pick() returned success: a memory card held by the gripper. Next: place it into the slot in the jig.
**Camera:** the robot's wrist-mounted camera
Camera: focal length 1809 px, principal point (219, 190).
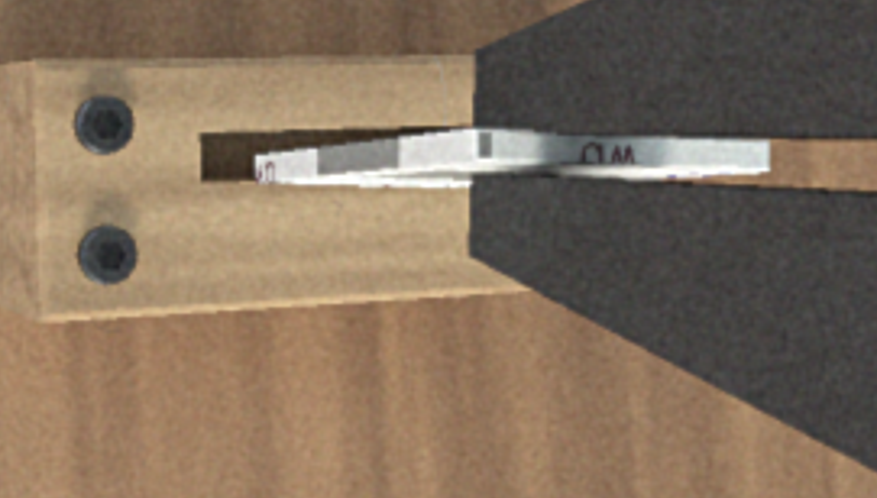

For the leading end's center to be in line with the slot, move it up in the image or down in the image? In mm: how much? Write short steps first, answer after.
Leading end at (385, 173), slot at (342, 153)
Gap along the axis ≈ 9.1 mm
Pushed straight in, it lands at (340, 170)
Its miss has a component of 17.3 px down in the image
Scale that way ≈ 11.51 px/mm
Offset = 17.3 / 11.51 = 1.5 mm
Answer: up, 1.5 mm
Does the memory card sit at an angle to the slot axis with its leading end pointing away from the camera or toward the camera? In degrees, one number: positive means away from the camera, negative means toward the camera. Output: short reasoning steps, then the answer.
Leading end at (385, 173)
30 mm back along its center line: (610, 152)
If it were straight, that would be at (580, 184)
The difference has a component of 30.1 px away from the camera
At about 12.96 px/mm, that's 30.1 / 12.96 = 2.3 mm
Its rear end leans asin(2.3 / 30) = 4° that way, so its leading end points toward the camera
Answer: -4
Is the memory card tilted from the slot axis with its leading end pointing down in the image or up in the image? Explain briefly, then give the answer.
Leading end at (385, 173)
30 mm back along its center line: (610, 152)
If it were straight, that would be at (580, 184)
The difference has a component of 33.5 px up in the image
At about 14.96 px/mm, that's 33.5 / 14.96 = 2.2 mm
Its rear end leans asin(2.2 / 30) = 4° that way, so its leading end points down in the image
Answer: down
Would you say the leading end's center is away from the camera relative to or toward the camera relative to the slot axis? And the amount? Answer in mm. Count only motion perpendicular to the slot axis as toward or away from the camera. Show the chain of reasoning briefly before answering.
Leading end at (385, 173), slot at (342, 153)
Gap along the axis ≈ 9.1 mm
Pushed straight in, it lands at (340, 170)
Its miss has a component of 1.1 px toward the camera
Scale that way ≈ 10.54 px/mm
Offset = 1.1 / 10.54 = 0.1 mm
Answer: toward, 0.1 mm
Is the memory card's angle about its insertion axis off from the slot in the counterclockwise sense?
No.
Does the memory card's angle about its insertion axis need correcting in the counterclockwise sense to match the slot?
Yes.
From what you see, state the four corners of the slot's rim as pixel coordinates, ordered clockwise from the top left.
(199, 132), (475, 124), (476, 172), (200, 183)
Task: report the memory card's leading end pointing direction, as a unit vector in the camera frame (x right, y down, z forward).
[-0.42, 0.04, 0.91]
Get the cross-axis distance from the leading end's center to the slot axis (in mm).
1.5 mm
